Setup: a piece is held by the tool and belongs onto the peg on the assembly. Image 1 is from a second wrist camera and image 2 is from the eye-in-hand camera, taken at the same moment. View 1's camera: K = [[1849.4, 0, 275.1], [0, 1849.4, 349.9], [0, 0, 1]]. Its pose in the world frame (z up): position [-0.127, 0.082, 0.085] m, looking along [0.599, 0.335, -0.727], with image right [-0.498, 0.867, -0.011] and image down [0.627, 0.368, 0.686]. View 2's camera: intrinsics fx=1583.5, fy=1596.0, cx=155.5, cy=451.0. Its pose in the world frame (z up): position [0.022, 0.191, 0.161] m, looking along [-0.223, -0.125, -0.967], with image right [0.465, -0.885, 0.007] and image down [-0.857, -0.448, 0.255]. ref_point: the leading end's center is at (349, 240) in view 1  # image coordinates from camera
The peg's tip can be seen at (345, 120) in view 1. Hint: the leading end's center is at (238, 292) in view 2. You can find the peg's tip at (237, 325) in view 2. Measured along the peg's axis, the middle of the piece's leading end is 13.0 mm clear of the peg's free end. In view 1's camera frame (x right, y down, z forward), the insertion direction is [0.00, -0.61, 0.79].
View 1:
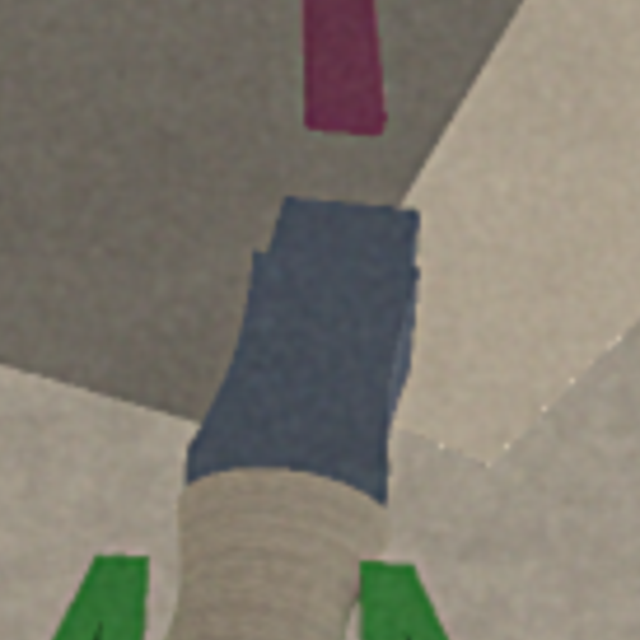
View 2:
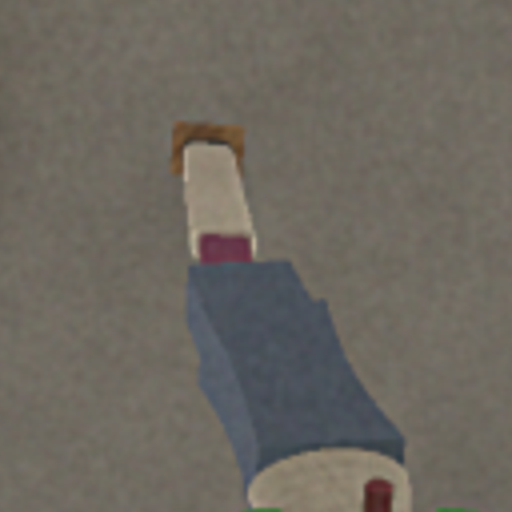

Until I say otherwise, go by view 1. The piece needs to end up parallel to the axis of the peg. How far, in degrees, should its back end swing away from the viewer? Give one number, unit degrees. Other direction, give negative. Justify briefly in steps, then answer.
Leading end at (349, 240)
50 mm back along its center line: (298, 458)
If it were straight, that would be at (365, 525)
The difference has a component of 62.6 px toward the viewer
At about 7.59 px/mm, that's 62.6 / 7.59 = 8.2 mm
Its back end leans asin(8.2 / 50) = 9° that way, so its leading end points away from the viewer
Final answer: +9
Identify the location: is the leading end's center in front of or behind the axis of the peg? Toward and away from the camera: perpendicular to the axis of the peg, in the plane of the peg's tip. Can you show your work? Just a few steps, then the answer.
View 1: leading end at (349, 240), peg at (345, 120)
View 2: leading end at (238, 292), peg at (237, 325)
Let g be the gap along the axis, d the offset away from view 1's camera, and s the offset to the right in view 1
s ≈ -0.4 mm
In view 1 it looks 14.4 mm out along the axis: 0.51 g + 0.86 d = 14.4
In view 2 it looks -5.1 mm out along the axis: 0.28 g - 0.96 d - 0.07 s = -5.1
Solving: g = 12.9 mm, d = 9.1 mm
Final answer: behind
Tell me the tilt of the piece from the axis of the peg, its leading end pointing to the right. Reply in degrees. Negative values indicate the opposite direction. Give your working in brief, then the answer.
Leading end at (349, 240)
50 mm back along its center line: (298, 458)
If it were straight, that would be at (365, 525)
The difference has a component of 62.5 px to the left
At about 10.19 px/mm, that's 62.5 / 10.19 = 6.1 mm
Its back end leans asin(6.1 / 50) = 7° that way, so its leading end points to the right
Final answer: +7
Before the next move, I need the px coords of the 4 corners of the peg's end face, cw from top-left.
(306, 102), (388, 110), (383, 137), (302, 130)
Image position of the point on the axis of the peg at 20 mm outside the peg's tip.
(350, 209)
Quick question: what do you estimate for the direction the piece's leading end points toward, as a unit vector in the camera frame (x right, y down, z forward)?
[0.13, -0.47, 0.87]
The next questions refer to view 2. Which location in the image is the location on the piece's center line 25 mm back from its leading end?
(270, 361)
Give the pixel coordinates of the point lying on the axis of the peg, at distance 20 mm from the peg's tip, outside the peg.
(243, 361)
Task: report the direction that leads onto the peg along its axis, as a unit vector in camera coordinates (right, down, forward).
[0.00, -0.35, 0.94]
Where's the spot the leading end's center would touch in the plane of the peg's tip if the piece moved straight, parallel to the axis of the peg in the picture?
(234, 271)
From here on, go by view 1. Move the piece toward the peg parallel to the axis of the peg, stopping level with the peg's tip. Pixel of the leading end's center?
(346, 182)
